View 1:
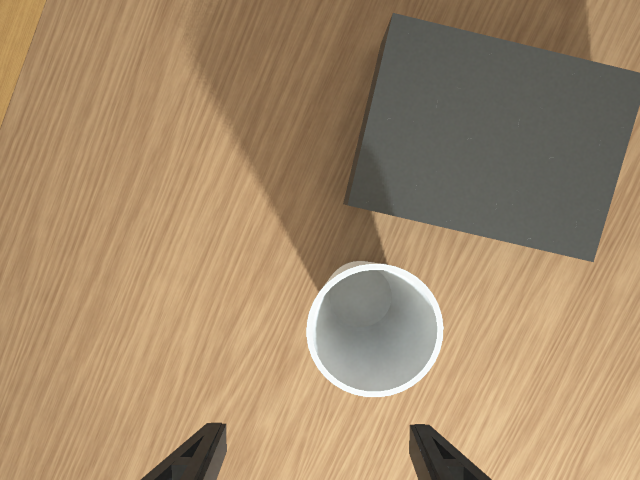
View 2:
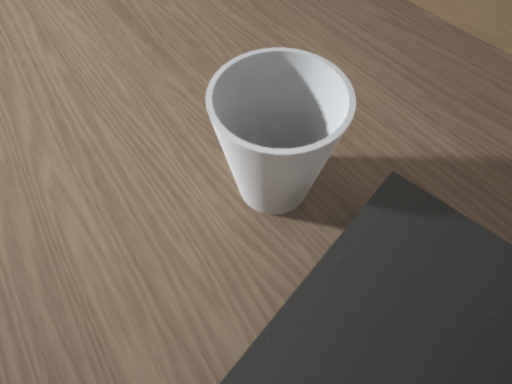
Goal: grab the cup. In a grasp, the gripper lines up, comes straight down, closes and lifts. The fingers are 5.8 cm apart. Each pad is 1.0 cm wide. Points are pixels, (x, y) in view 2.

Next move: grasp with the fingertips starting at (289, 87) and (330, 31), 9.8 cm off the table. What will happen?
The fingers miss it, and close on air.
